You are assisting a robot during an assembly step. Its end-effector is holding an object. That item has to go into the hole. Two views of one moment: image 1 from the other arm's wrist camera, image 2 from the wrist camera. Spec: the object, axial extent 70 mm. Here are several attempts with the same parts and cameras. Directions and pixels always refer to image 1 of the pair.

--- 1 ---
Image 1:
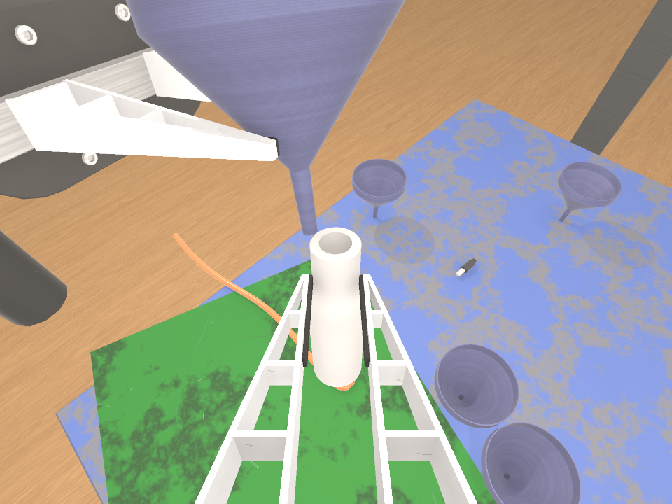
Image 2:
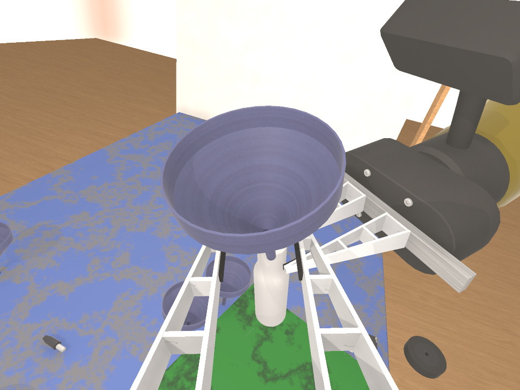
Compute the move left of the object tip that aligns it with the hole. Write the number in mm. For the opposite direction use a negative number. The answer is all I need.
-8.1
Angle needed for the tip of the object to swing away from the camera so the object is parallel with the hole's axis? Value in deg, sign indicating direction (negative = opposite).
11
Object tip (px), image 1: [310, 231]
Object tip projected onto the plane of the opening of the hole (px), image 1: [310, 233]

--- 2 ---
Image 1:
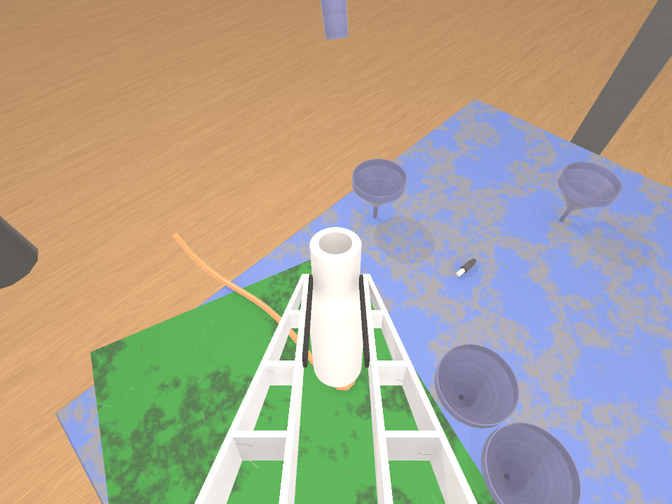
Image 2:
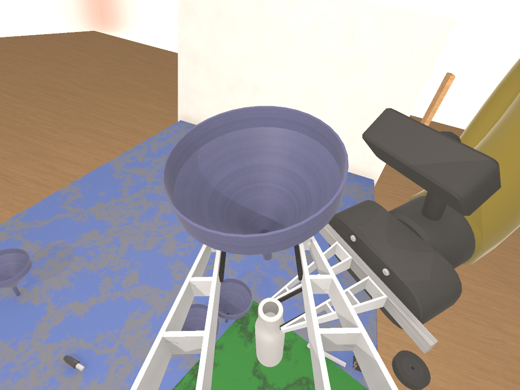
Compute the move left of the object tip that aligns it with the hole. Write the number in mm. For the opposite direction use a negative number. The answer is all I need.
1.0
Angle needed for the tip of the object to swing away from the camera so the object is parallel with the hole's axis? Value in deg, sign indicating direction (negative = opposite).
8
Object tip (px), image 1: [336, 37]
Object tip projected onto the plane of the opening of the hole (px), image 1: [338, 238]

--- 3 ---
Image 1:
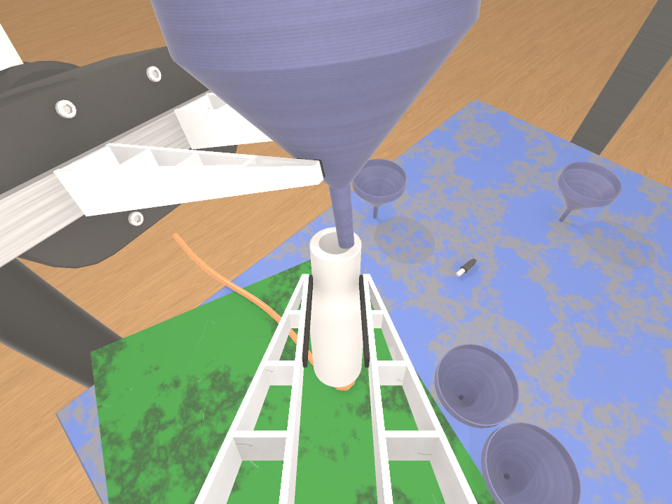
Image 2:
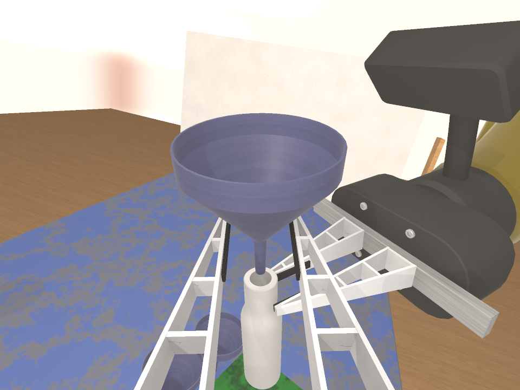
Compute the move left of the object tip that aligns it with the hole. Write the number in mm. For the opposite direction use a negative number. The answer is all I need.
3.5
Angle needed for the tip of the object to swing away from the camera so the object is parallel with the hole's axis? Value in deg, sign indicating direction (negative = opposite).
2
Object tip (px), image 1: [346, 243]
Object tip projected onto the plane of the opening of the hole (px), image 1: [346, 246]

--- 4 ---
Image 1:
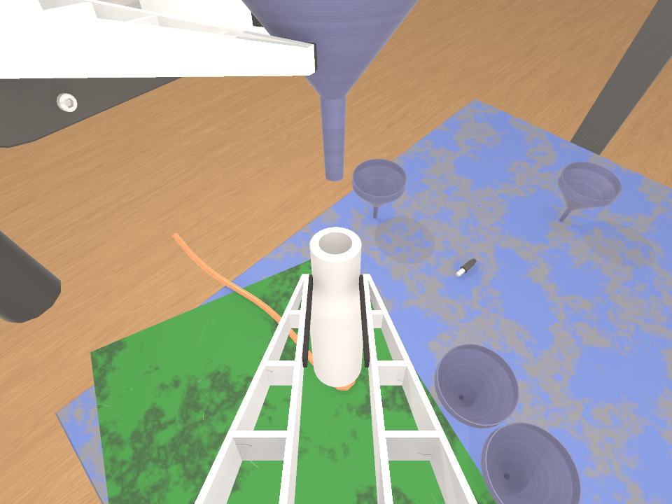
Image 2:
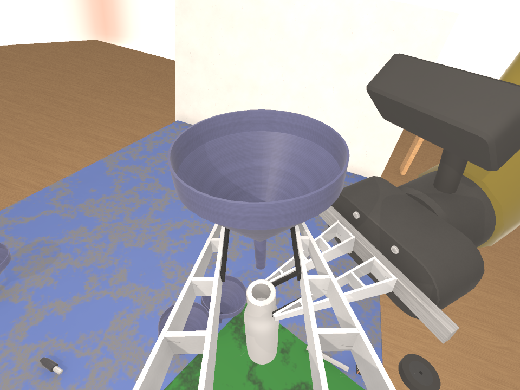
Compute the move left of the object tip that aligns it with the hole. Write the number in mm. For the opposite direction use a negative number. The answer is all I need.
0.0
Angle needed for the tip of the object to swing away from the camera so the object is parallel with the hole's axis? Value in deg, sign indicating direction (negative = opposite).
0
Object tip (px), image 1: [334, 176]
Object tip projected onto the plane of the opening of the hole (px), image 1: [335, 242]
